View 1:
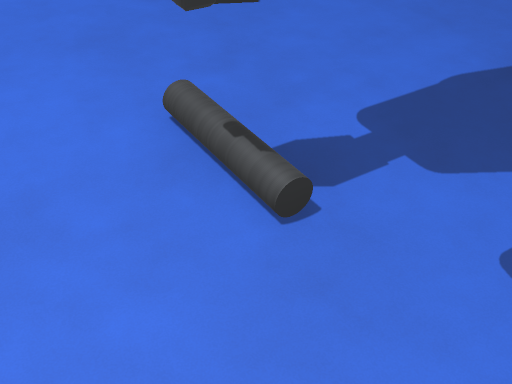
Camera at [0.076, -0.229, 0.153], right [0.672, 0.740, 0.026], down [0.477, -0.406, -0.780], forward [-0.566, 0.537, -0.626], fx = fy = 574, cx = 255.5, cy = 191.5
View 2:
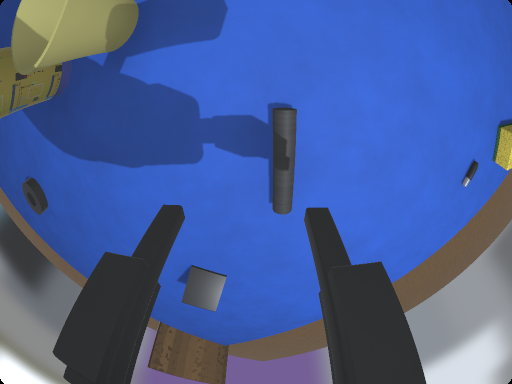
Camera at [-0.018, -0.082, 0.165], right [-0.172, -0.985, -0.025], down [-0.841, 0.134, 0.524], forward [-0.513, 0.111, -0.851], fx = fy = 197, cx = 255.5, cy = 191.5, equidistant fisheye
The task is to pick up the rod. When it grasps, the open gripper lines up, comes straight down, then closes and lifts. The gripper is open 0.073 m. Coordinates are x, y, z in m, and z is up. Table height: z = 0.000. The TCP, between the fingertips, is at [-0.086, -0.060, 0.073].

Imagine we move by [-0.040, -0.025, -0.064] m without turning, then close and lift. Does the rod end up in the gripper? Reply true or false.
true

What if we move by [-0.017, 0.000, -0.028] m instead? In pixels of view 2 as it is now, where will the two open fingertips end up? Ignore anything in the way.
[203, 205] and [298, 207]

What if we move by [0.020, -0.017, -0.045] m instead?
[216, 150] and [314, 151]

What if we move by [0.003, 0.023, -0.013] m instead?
[161, 200] and [265, 202]

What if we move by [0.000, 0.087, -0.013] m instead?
[107, 210] and [179, 215]
